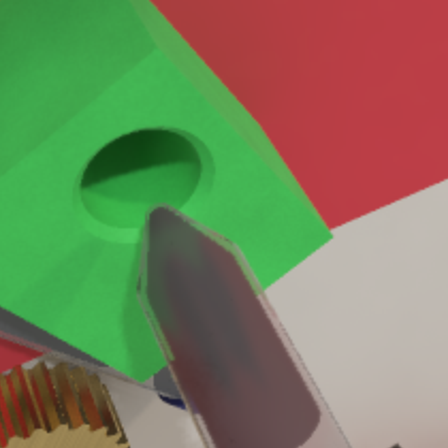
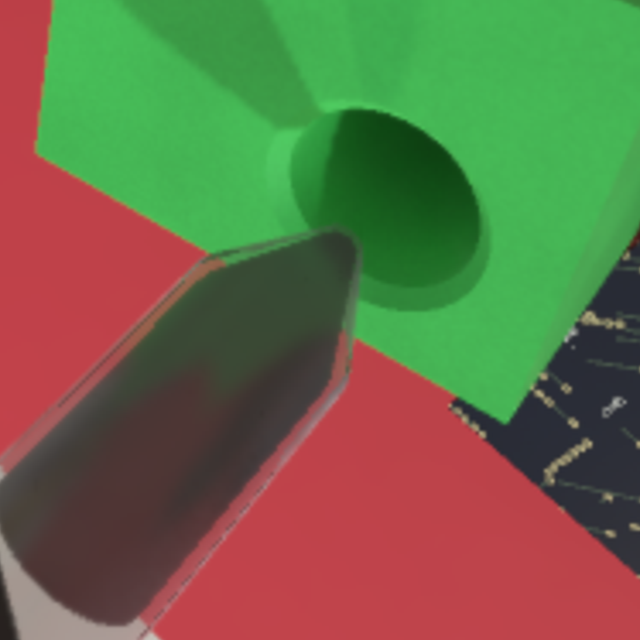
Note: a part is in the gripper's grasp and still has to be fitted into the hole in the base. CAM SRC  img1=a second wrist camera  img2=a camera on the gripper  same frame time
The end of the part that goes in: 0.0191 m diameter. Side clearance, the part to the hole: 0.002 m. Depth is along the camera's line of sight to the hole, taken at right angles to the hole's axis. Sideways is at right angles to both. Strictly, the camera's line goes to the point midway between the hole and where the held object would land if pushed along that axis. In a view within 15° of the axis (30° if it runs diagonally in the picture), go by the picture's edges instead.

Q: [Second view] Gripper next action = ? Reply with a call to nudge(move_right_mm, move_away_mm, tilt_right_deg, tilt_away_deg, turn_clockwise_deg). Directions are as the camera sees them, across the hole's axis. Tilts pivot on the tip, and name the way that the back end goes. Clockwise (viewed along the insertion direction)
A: nudge(-0.2, 0.0, 0, 0, 0)
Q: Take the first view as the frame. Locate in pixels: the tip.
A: [158, 213]
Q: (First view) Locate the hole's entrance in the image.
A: [145, 187]
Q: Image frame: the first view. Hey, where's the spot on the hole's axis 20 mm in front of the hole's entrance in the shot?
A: [183, 261]
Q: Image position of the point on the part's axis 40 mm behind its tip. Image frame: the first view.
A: [243, 379]
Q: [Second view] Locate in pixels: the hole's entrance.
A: [372, 208]
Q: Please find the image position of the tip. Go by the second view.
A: [343, 243]
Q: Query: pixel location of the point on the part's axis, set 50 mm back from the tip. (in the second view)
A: [71, 543]
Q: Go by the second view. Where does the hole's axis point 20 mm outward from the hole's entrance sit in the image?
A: [283, 305]
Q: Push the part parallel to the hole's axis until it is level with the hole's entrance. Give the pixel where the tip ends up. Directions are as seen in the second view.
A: [374, 209]
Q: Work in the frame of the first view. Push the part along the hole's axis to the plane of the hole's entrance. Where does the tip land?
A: [145, 187]
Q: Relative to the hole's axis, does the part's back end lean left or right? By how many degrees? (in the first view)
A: 0 degrees
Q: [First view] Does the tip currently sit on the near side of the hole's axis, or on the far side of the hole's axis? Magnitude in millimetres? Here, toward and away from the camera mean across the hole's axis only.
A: 0 mm
